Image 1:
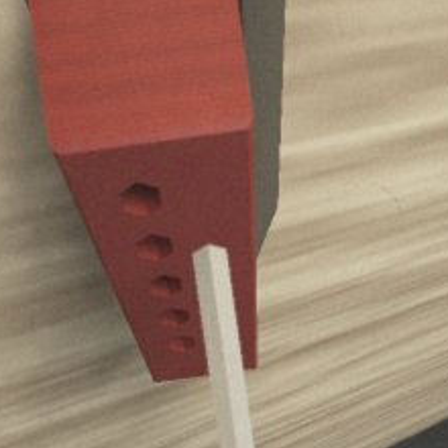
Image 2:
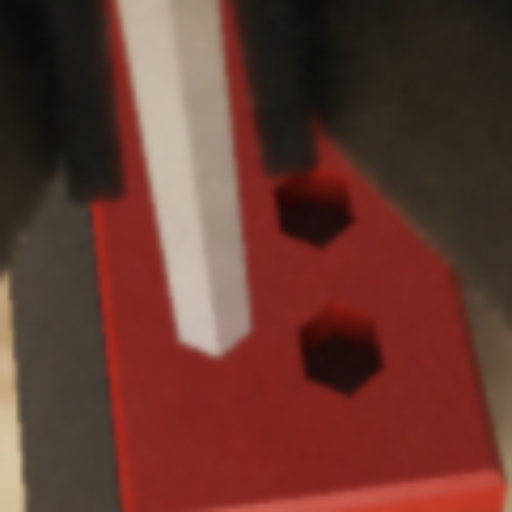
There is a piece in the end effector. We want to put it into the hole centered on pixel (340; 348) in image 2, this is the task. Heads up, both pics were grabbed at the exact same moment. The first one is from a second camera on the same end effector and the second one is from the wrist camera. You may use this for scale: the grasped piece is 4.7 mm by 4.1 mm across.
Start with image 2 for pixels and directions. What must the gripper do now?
Tilt the piece's rear end 2° away from the viewer, pivoting on its tip. Shift the piece 7 mm to the right and 1 mm away from the viewer. Then push it straight in.
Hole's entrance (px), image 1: x=141, y=199
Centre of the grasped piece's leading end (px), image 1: x=209, y=256
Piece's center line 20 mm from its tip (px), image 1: x=232, y=415
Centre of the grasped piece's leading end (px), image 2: x=212, y=315
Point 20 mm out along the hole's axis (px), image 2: x=337, y=212
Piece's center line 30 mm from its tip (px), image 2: x=182, y=97
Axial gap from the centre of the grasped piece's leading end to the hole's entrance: 8 mm
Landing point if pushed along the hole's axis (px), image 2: x=219, y=363
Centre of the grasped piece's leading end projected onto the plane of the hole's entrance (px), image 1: x=200, y=192
